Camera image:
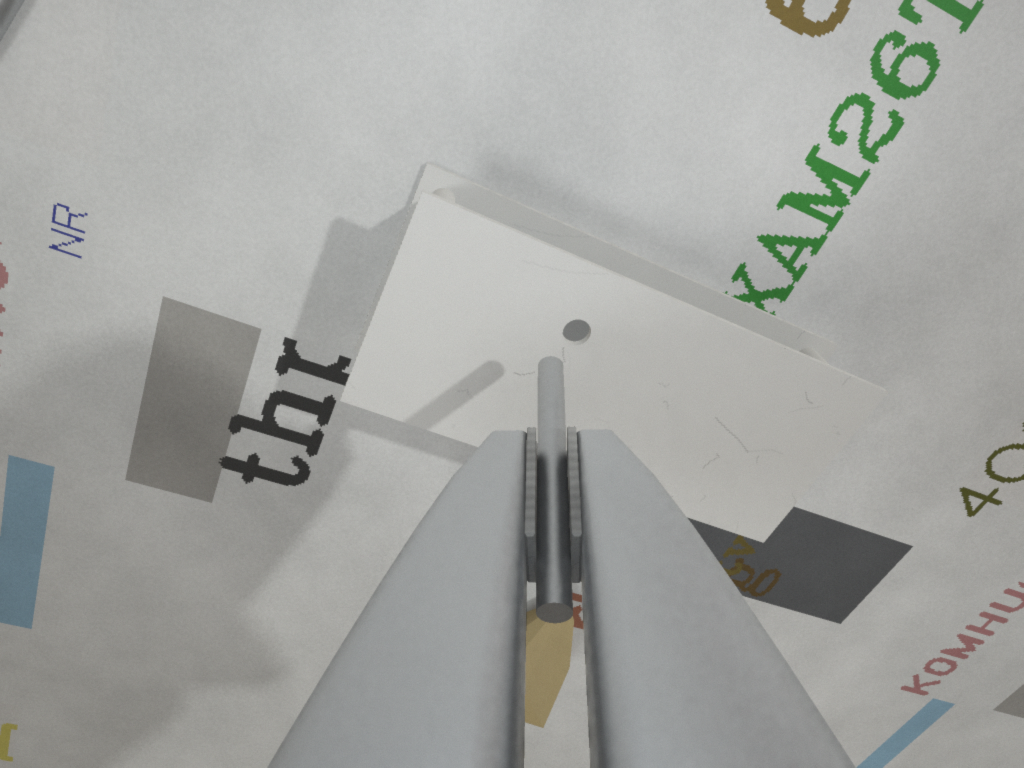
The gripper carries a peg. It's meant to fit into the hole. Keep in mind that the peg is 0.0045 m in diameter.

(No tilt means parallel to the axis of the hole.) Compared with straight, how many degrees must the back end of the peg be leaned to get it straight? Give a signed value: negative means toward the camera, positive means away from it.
-7°
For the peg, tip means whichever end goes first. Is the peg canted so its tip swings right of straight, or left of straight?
Right
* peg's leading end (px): (550, 366)
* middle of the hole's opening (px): (576, 332)
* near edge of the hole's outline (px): (573, 320)
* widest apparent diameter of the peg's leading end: 26 px
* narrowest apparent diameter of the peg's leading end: 20 px
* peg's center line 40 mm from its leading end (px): (553, 554)
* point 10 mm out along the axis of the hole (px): (585, 356)
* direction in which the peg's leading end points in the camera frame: [0.04, -0.63, 0.77]
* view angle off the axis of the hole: 28°
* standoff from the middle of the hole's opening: 11.3 mm
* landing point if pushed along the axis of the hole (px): (543, 338)
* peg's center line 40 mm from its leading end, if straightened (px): (588, 518)
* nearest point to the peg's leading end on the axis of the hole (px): (586, 360)
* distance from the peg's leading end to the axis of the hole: 6.4 mm
